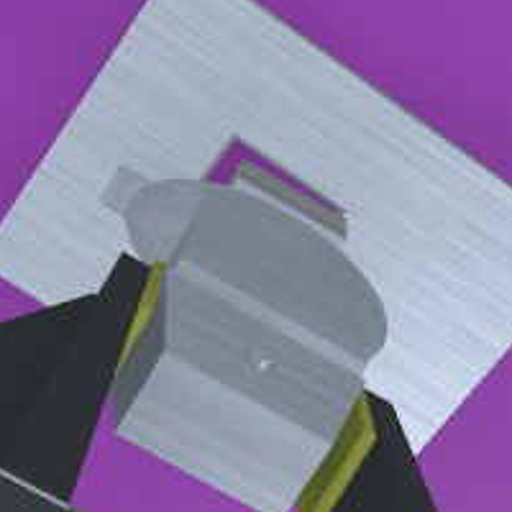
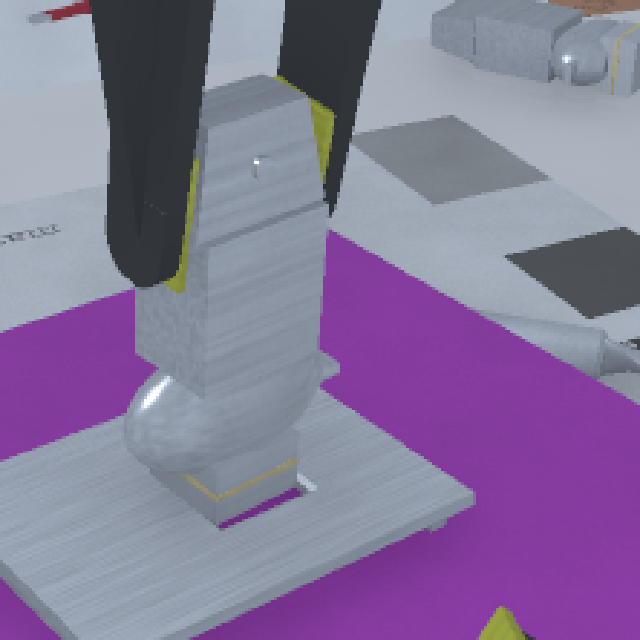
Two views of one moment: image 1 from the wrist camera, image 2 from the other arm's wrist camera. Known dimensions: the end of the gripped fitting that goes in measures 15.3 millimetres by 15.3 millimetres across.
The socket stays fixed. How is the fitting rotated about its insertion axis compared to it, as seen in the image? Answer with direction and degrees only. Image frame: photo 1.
counterclockwise 5 degrees
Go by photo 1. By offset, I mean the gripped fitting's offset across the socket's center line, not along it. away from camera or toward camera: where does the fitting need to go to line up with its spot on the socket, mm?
toward camera, 0.8 mm
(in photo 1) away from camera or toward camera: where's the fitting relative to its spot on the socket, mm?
away from camera, 0.8 mm
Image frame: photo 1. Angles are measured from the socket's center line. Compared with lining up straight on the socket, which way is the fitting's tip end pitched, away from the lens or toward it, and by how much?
Away from the lens, 4°
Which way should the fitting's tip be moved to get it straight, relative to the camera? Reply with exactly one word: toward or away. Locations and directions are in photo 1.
toward
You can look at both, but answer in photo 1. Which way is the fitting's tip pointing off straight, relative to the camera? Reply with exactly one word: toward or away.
away
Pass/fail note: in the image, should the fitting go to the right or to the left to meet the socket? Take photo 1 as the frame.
To the left
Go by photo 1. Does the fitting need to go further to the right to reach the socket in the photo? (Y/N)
N
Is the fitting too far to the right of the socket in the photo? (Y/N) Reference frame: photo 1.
Y
